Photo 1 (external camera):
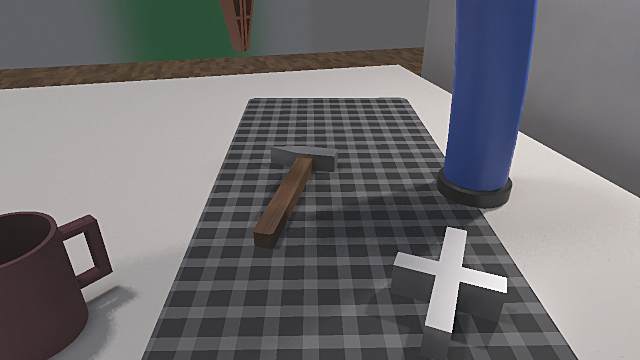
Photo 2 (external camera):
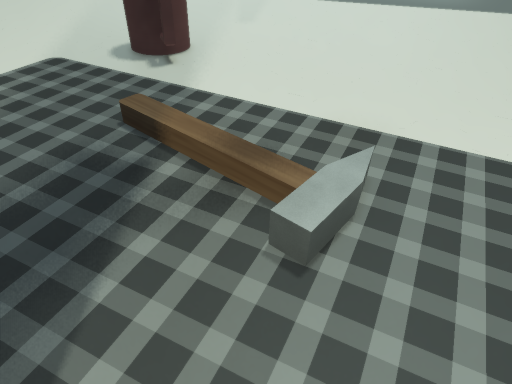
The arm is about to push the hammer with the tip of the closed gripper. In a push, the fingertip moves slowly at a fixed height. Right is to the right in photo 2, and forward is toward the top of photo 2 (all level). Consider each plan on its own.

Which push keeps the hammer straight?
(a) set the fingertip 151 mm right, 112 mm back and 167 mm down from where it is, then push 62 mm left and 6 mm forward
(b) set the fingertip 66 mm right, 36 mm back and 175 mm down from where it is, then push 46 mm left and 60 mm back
(a)

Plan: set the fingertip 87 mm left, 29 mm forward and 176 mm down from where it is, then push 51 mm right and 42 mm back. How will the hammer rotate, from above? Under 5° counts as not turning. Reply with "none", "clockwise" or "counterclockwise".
none

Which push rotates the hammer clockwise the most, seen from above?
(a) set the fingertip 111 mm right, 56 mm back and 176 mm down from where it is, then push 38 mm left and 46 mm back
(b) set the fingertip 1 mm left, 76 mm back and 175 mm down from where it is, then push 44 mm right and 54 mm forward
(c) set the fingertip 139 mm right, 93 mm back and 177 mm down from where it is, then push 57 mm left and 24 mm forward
(b)

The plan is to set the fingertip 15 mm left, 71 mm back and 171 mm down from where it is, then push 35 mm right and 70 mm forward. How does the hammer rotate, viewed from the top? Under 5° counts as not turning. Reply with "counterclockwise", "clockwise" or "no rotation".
clockwise

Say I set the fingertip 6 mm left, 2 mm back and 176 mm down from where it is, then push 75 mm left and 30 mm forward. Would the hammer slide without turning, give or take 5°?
Yes
